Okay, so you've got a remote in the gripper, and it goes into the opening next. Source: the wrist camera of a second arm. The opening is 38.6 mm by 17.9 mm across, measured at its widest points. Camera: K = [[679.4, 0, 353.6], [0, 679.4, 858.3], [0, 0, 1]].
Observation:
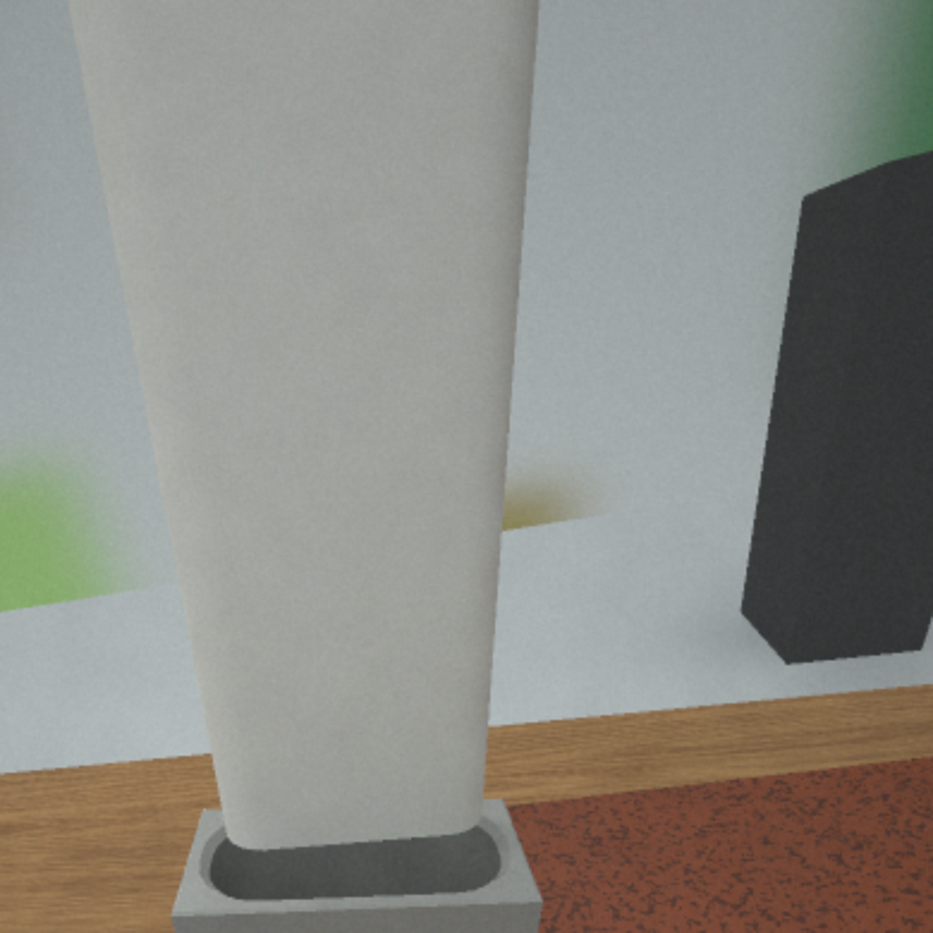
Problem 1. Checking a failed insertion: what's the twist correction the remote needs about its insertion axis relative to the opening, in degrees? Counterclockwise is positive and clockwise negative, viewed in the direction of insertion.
-3°

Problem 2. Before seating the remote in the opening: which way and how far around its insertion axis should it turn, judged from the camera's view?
clockwise 3°

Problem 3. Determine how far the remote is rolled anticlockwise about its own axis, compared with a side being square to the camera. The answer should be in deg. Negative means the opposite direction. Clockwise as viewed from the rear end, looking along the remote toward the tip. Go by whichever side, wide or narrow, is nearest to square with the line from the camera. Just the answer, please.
2

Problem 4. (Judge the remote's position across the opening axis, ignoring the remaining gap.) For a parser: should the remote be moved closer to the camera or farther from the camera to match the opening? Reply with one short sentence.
It should be moved closer to the camera.

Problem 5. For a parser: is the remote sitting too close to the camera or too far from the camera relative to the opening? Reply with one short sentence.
It is too far from the camera.

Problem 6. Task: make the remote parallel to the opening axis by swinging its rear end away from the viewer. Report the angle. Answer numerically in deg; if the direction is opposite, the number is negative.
0

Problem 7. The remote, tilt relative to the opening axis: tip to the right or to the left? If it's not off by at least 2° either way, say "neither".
neither

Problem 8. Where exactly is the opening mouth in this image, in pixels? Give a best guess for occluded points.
(354, 849)

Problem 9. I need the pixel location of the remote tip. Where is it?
(353, 815)

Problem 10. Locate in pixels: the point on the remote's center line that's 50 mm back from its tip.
(326, 355)

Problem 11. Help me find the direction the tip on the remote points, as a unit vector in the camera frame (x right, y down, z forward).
[0.05, 0.81, 0.58]

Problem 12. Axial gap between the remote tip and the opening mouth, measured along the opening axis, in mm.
3.1 mm

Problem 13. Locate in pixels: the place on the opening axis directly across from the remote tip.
(353, 830)

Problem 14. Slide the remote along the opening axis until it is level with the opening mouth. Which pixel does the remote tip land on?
(354, 834)
